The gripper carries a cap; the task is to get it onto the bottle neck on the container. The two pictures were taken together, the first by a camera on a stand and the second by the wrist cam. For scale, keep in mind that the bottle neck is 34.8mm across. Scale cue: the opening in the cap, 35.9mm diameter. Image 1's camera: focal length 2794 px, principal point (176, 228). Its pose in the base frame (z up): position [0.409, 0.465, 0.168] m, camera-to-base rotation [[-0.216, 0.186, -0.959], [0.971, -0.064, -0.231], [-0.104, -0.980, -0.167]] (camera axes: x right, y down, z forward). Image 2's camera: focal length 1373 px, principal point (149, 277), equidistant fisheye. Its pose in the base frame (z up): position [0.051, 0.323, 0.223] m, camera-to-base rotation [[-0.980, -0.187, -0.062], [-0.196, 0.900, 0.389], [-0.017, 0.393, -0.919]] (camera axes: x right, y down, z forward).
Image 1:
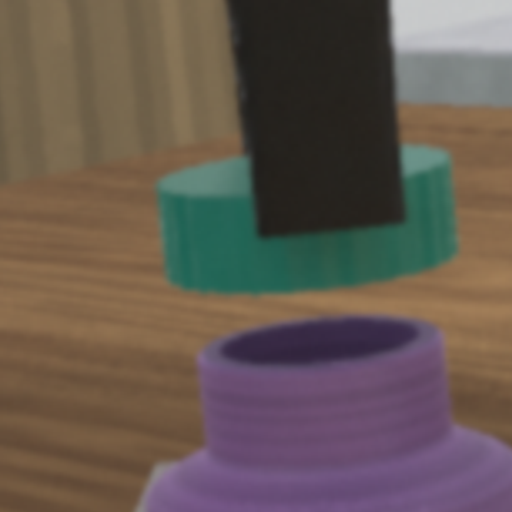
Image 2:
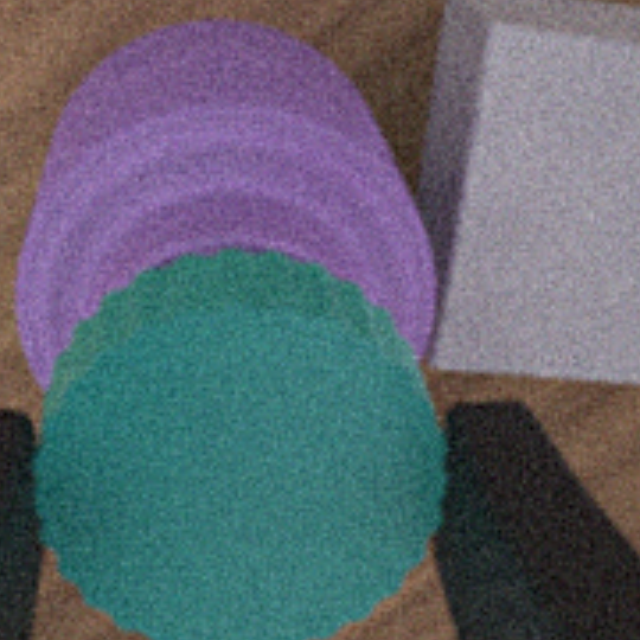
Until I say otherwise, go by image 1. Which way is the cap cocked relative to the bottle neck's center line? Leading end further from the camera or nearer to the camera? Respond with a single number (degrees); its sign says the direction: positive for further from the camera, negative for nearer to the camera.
-0.3
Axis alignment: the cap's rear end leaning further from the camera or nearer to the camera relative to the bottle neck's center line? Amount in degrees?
0.3° further
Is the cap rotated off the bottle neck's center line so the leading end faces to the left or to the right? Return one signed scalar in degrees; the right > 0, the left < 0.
0.0
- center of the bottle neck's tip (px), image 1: (319, 341)
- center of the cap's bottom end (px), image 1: (312, 264)
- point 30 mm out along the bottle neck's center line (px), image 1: (298, 131)
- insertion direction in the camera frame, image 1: [0.10, 0.98, 0.17]
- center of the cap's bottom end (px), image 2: (235, 427)
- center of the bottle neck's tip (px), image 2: (232, 379)
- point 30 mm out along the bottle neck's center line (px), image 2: (244, 524)
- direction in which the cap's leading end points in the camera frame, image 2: [0.01, -0.39, 0.92]
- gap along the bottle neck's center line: 11.1 mm
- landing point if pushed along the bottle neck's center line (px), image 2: (231, 379)
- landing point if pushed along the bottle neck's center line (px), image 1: (319, 341)
